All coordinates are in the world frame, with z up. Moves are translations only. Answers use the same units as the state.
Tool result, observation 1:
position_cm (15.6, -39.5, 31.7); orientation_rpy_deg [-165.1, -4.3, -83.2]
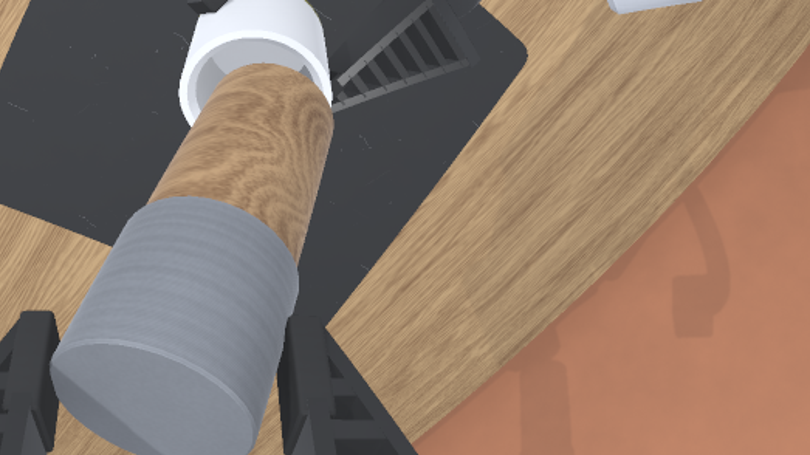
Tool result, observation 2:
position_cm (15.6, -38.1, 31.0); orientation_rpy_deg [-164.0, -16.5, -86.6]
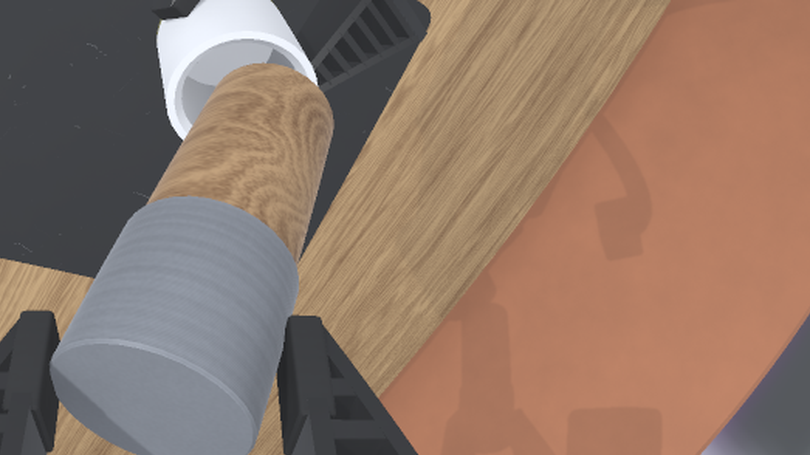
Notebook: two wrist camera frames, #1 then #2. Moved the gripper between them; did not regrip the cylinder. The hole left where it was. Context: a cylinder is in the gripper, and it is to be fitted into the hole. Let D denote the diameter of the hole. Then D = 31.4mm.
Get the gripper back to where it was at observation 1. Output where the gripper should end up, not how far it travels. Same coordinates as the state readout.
(15.6, -39.5, 31.7)
